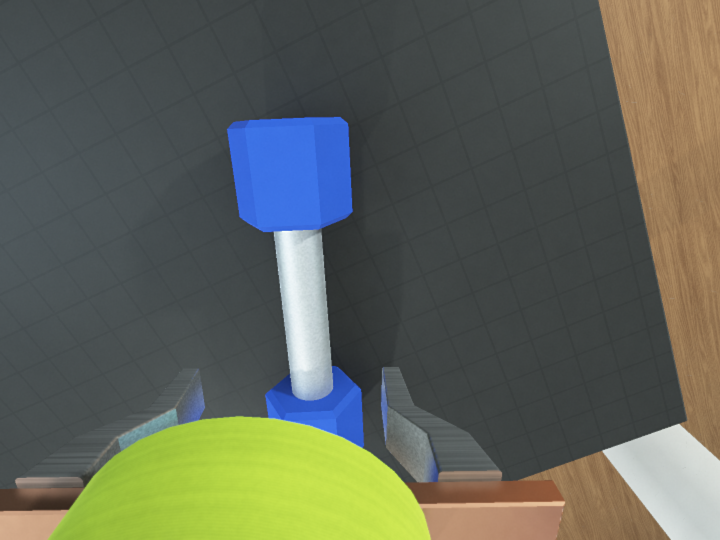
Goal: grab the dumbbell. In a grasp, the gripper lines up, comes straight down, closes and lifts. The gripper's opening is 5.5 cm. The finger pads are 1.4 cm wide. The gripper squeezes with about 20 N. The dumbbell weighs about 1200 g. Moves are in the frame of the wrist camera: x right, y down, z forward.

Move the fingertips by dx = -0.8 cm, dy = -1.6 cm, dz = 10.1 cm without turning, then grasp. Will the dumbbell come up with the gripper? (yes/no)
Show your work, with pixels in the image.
Open fingertips: (257, 306) and (357, 306)
Their height above the table: 2.0 cm
Way in: clear.
The fingers overlap it by 1.6 cm from their tips.
Width at the pads: 2.4 cm
Once gripped, the pads press on it head-on.
Weight: about 1200 g
Center of mass: (305, 310), 0.1 cm horizontally from the middle of where it's gripped
The pads can hold that.
Answer: yes

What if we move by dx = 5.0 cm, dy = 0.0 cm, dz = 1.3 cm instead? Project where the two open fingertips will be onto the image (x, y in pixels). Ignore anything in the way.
(366, 377) and (527, 376)

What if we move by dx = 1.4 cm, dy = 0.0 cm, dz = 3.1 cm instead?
(271, 365) and (414, 364)

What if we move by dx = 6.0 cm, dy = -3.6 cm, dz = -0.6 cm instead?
(400, 272) and (587, 272)

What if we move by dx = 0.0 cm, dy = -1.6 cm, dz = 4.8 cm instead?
(246, 317) and (375, 316)

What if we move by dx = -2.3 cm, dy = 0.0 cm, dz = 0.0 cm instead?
(126, 388) and (306, 387)

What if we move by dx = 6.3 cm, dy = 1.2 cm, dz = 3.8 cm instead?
(396, 392) and (532, 390)

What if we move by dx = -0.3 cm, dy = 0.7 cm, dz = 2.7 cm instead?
(221, 385) and (368, 383)
